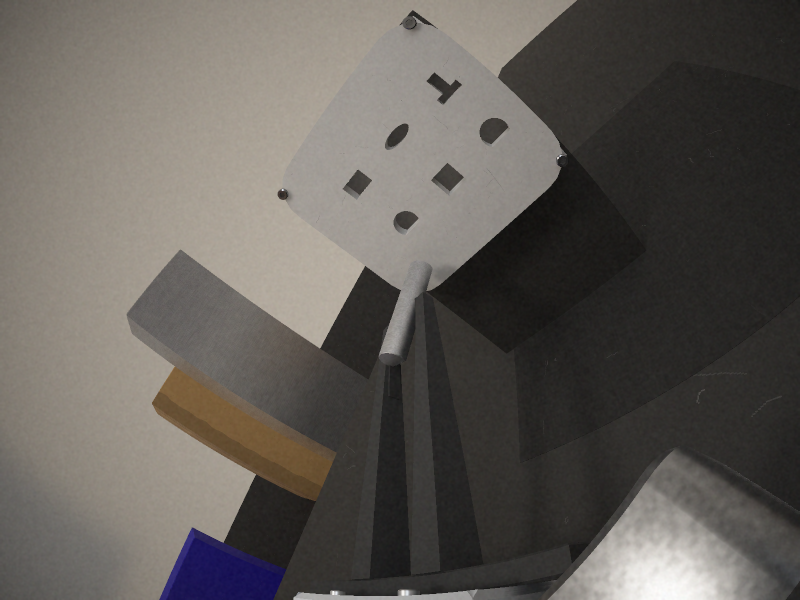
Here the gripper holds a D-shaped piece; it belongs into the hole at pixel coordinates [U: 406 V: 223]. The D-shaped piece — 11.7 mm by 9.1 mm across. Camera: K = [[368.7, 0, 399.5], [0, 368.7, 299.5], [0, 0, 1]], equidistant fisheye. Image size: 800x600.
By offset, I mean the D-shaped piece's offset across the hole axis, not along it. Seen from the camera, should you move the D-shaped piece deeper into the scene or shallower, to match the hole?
Shallower
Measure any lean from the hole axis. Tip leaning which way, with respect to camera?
Toward the camera.
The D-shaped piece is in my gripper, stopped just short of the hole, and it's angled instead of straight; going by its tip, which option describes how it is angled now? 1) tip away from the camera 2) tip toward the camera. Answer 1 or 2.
2
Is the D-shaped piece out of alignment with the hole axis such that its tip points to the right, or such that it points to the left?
right
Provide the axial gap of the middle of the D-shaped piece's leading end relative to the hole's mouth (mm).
7.6
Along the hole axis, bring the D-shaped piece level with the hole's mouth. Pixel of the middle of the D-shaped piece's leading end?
(422, 260)
